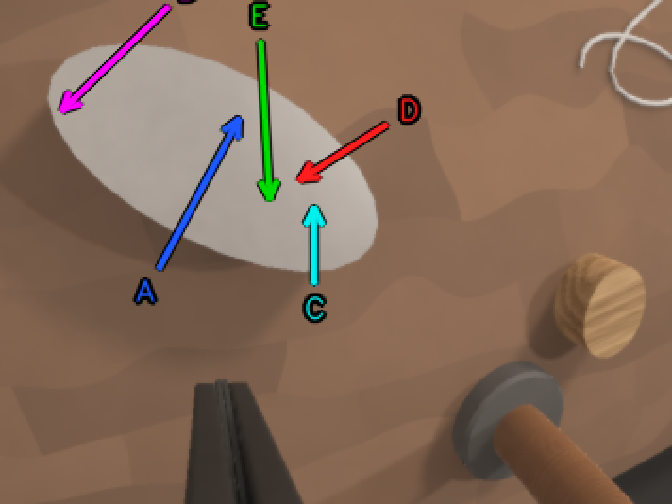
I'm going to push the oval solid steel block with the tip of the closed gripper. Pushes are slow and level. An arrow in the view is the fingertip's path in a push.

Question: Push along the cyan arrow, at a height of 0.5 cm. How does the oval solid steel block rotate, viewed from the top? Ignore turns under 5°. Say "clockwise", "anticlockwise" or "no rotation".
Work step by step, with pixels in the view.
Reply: The push goes from (314, 282) to (314, 208).
In the view, it goes mostly up.
The center of mass is at (216, 156).
The push's line passes right of the center of mass.
Pushing up, right of the center of mass, turns it counterclockwise.
Answer: anticlockwise
